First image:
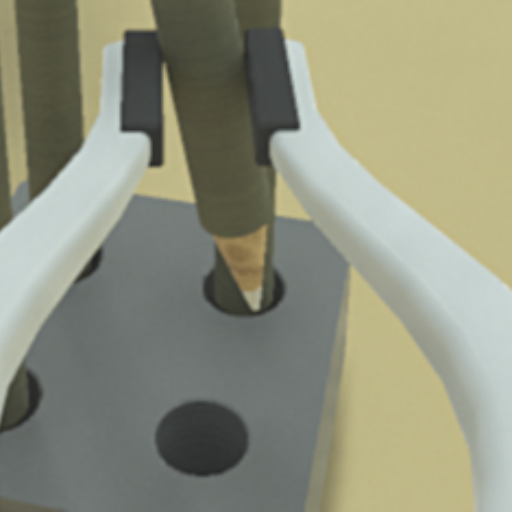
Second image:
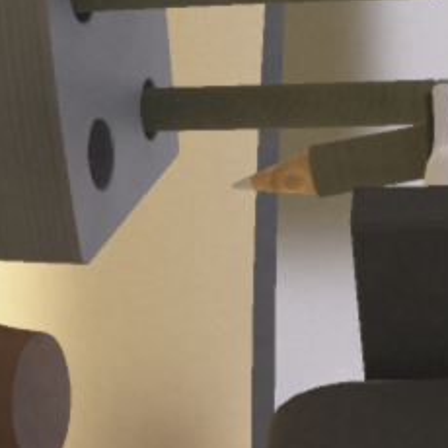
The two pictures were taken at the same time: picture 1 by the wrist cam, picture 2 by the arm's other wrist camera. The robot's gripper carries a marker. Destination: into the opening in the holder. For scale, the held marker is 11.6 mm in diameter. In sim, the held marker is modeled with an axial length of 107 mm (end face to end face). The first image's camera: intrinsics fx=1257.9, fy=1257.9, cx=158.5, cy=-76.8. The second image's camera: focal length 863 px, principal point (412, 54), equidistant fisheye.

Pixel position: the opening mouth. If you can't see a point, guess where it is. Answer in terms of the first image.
(201, 435)
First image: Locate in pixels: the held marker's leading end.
(255, 307)
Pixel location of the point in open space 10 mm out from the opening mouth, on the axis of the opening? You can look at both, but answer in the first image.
(201, 393)
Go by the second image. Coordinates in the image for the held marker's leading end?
(232, 186)
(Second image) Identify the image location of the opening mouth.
(102, 153)
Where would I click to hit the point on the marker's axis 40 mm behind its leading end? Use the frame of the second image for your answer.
(409, 154)
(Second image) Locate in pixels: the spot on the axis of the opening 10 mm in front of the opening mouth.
(143, 153)
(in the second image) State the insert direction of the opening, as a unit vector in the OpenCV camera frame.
[-1.00, 0.03, 0.01]
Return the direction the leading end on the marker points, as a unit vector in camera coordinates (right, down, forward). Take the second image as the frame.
[-0.98, 0.20, 0.07]
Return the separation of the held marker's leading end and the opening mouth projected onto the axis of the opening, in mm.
29 mm
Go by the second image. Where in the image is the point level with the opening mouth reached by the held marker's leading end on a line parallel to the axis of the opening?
(109, 186)
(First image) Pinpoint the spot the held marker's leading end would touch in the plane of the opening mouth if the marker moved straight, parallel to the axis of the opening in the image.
(252, 437)
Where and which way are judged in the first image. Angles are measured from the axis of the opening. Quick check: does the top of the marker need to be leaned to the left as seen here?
No.
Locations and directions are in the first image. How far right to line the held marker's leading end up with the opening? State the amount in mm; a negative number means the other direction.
-9
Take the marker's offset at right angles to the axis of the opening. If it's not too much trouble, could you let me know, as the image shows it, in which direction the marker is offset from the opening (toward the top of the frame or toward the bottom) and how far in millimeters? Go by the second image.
Toward the bottom of the frame, 8 mm
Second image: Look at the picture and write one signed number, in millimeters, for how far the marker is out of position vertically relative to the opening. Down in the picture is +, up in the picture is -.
+8 mm
